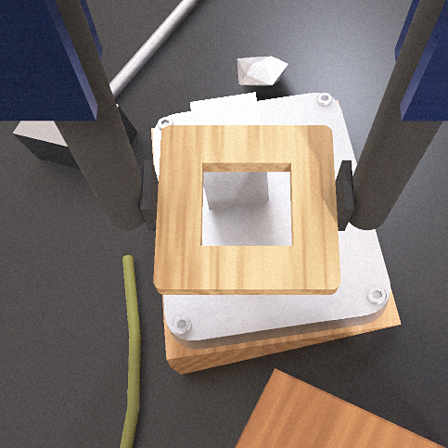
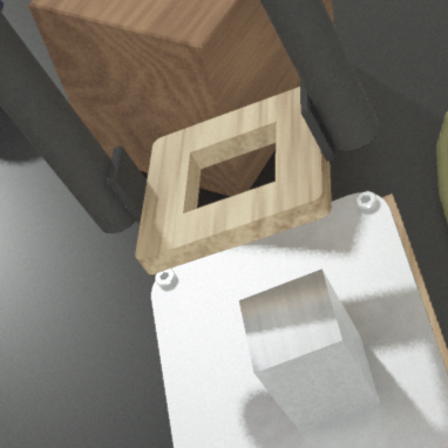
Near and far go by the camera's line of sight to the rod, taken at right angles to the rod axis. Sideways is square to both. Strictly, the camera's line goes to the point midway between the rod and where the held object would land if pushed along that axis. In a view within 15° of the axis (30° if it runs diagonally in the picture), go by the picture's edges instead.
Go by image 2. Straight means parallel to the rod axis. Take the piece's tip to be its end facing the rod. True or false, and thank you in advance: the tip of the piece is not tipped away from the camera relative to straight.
True
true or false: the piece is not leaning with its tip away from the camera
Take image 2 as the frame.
true
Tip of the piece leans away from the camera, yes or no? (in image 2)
No
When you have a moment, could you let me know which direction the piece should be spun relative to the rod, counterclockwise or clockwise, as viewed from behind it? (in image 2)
Counterclockwise
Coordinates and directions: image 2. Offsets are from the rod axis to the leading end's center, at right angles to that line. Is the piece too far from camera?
Yes
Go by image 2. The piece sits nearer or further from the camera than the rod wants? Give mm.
Further, 39 mm.
